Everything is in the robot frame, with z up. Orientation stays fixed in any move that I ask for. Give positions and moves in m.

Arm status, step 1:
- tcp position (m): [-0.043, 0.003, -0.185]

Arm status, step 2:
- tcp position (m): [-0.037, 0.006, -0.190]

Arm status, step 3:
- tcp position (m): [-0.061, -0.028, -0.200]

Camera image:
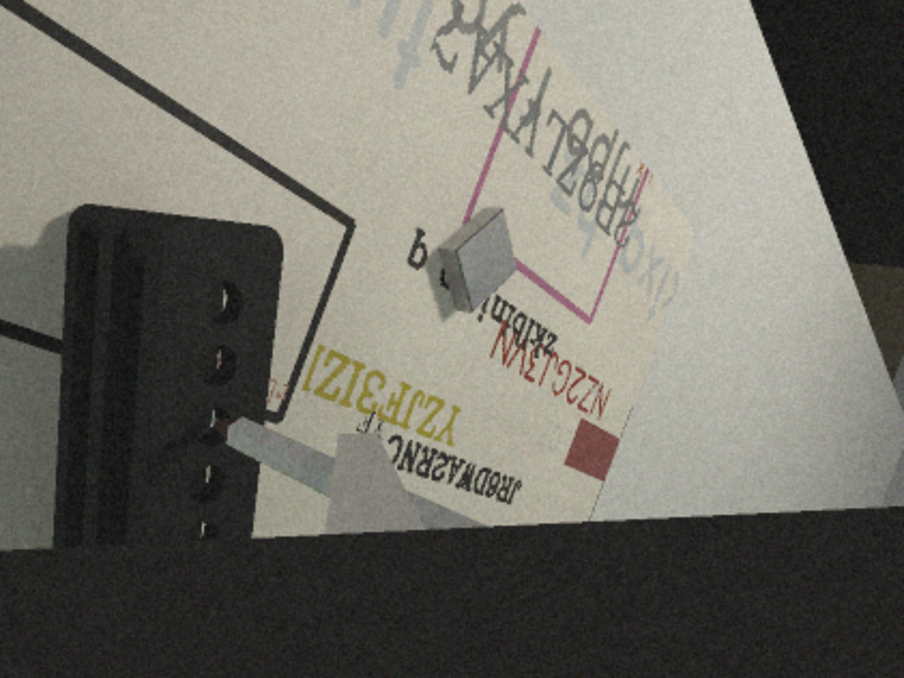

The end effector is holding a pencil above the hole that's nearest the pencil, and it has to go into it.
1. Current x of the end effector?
-0.061

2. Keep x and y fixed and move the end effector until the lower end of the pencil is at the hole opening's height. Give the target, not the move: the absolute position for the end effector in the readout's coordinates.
[-0.061, -0.028, -0.200]

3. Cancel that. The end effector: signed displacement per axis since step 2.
[-0.024, -0.034, -0.010]
